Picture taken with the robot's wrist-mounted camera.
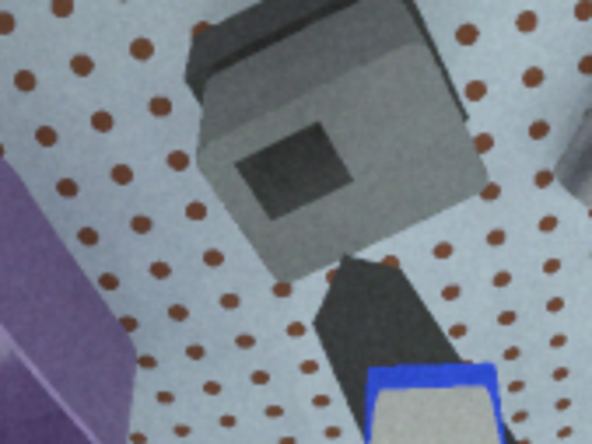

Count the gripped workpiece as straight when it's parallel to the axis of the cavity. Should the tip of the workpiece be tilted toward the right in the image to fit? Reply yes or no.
yes
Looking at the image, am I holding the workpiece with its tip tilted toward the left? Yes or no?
Yes
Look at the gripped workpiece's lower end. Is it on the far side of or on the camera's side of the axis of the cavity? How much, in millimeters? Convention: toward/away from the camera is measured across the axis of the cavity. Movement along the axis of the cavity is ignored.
14.3 mm to the far side
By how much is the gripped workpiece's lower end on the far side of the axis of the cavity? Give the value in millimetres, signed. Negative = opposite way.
14.3
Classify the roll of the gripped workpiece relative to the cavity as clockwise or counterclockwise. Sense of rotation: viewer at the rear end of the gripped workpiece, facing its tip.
Counterclockwise
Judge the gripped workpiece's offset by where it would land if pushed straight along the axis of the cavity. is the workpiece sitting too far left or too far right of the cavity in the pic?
too far right
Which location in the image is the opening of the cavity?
(294, 172)
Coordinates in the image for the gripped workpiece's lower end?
(355, 294)
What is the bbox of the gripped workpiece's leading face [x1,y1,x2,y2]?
[315, 256, 395, 330]
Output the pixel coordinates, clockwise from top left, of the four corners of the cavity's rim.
(233, 163), (319, 120), (354, 181), (271, 221)
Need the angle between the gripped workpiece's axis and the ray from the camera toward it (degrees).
36
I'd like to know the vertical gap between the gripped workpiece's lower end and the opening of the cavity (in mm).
27.6
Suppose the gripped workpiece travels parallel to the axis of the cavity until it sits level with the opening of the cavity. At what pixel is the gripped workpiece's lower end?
(340, 221)
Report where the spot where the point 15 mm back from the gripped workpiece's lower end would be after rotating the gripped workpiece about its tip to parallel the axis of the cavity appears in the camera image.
(365, 343)
